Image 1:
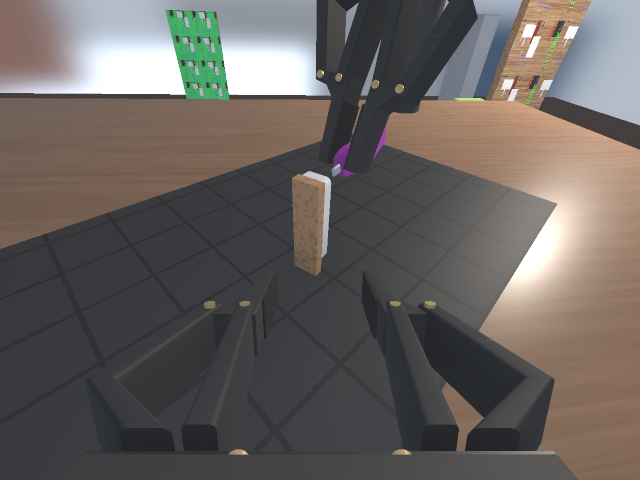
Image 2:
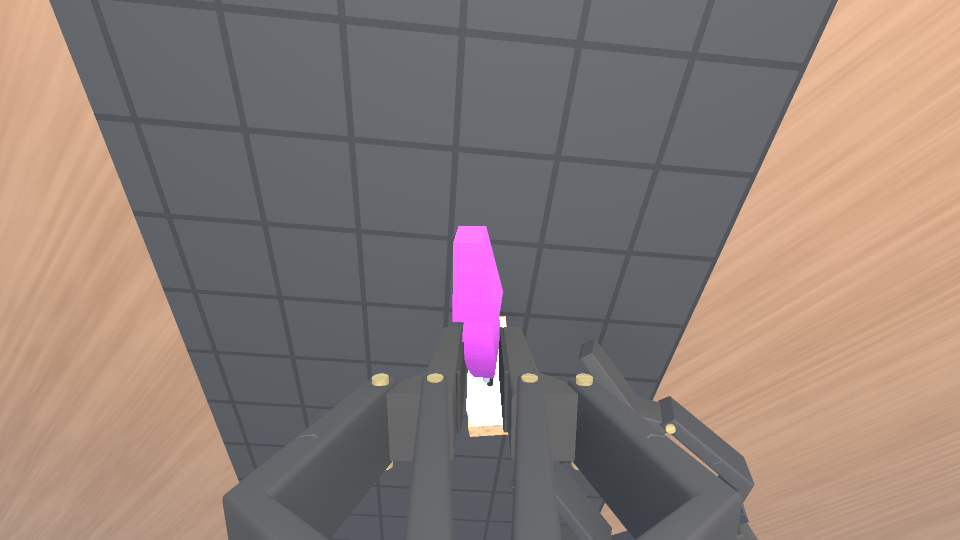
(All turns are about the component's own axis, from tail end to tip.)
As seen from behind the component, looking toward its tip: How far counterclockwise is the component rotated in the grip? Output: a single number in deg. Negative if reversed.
-8

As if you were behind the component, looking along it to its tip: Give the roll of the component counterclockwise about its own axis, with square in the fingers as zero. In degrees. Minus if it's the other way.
-8

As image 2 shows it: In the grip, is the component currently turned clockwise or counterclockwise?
clockwise

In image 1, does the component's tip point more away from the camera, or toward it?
toward
